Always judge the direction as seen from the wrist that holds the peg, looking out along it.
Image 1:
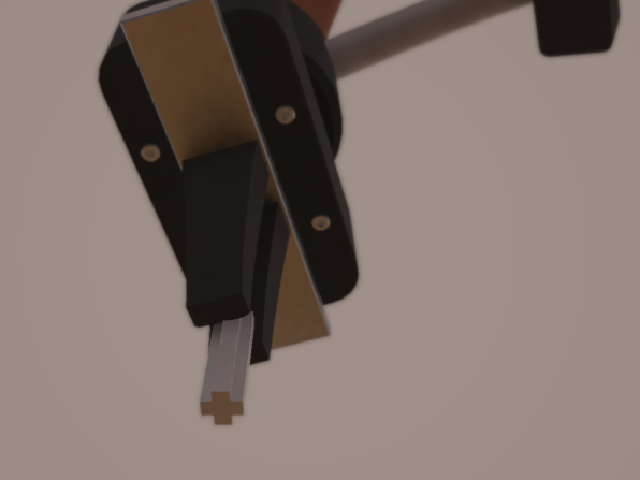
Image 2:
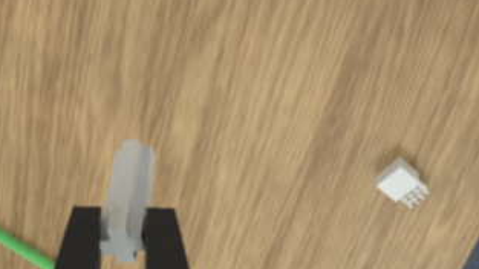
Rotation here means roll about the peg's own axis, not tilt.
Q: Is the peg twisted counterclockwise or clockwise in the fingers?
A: counterclockwise
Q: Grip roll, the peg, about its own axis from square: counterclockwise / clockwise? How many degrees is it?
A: counterclockwise, 15°
